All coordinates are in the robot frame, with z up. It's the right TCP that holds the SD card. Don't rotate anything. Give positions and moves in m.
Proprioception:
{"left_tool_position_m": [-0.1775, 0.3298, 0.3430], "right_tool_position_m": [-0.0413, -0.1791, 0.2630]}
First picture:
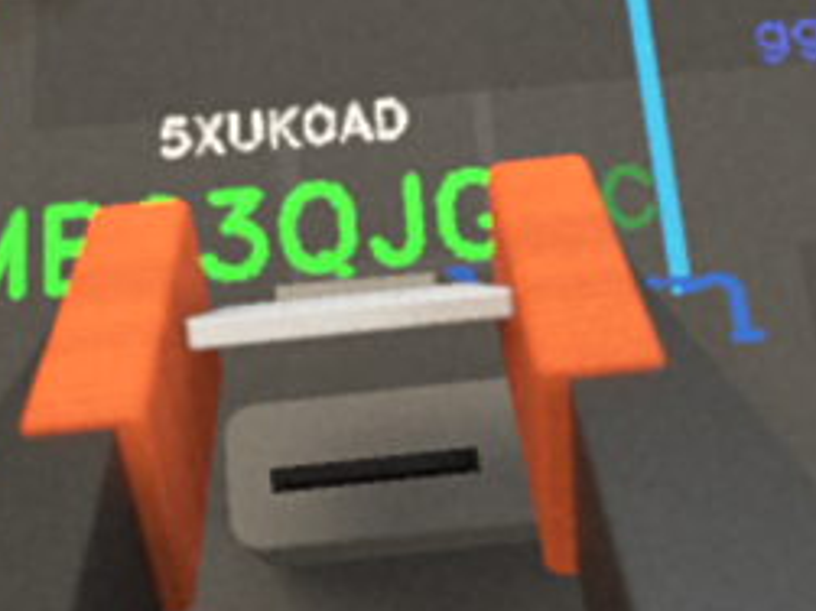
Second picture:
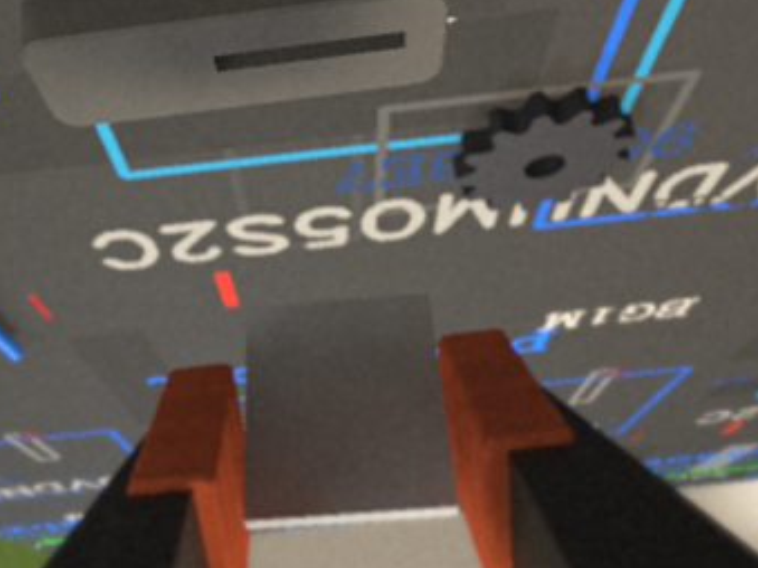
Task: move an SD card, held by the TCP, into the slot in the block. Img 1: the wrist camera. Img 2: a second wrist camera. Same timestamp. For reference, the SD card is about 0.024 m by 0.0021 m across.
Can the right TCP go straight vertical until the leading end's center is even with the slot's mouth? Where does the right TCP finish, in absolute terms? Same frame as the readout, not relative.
[-0.0413, -0.1791, 0.2321]
